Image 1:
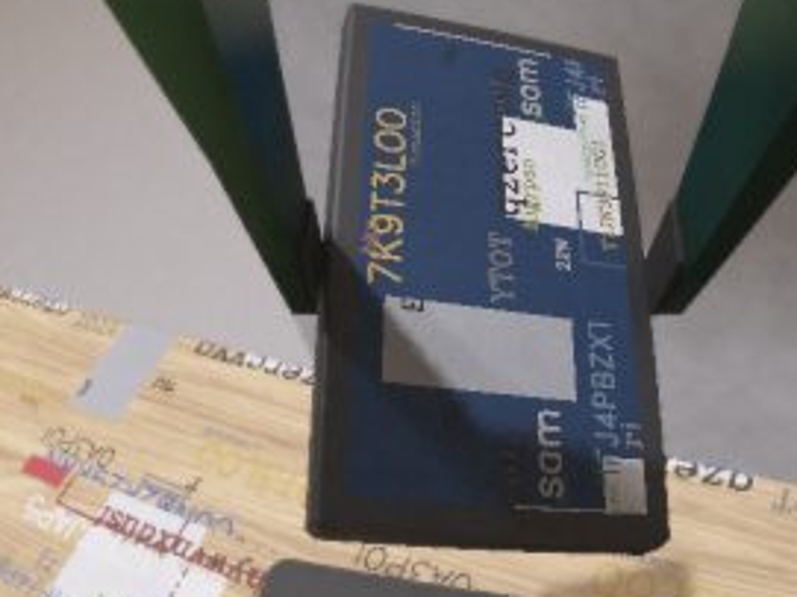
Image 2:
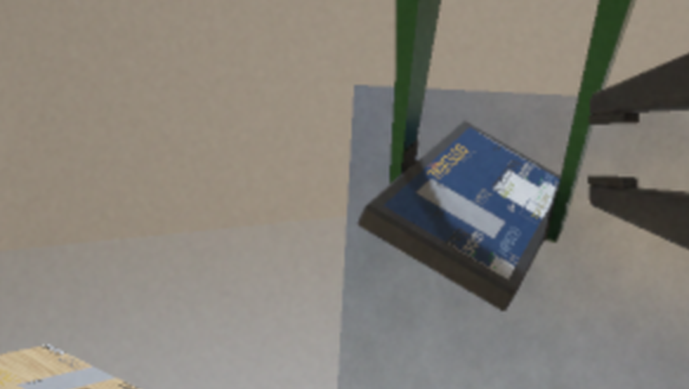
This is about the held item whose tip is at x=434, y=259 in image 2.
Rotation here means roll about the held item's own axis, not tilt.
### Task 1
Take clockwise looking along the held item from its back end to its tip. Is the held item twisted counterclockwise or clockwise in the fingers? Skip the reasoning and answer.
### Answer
Counterclockwise
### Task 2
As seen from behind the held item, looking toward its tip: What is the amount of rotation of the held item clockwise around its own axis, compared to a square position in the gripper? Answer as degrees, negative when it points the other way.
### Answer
-16
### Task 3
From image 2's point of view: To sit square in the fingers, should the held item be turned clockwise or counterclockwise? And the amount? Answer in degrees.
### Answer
16° counterclockwise
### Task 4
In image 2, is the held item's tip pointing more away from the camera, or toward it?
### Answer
Toward
